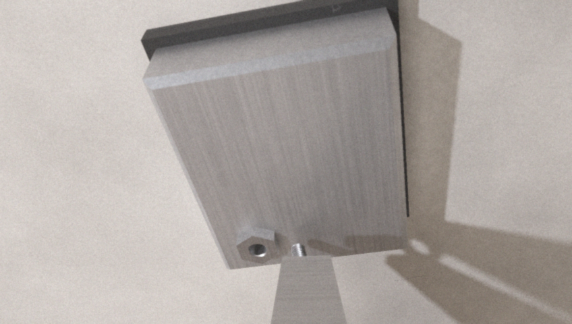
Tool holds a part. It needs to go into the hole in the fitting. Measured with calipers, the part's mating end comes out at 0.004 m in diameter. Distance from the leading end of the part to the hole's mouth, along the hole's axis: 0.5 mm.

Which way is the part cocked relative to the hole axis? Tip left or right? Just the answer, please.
Left

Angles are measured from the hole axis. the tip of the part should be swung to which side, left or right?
right

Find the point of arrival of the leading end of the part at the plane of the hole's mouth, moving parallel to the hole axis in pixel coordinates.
(297, 246)

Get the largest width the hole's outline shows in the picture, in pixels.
18 px

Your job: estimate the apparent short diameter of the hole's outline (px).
11 px

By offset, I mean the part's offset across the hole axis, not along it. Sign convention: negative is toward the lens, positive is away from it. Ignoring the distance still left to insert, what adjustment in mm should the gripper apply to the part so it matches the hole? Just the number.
2

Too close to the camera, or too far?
Too close.

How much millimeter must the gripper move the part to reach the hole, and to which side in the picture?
11 mm to the left

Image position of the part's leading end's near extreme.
(298, 242)

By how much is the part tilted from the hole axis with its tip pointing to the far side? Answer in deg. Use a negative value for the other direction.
4

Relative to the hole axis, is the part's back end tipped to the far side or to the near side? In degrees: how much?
Near side, 4 deg

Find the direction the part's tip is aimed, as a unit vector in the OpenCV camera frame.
[-0.16, -0.58, 0.79]

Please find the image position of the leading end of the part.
(297, 248)

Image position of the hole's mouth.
(257, 250)

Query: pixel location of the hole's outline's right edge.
(266, 250)
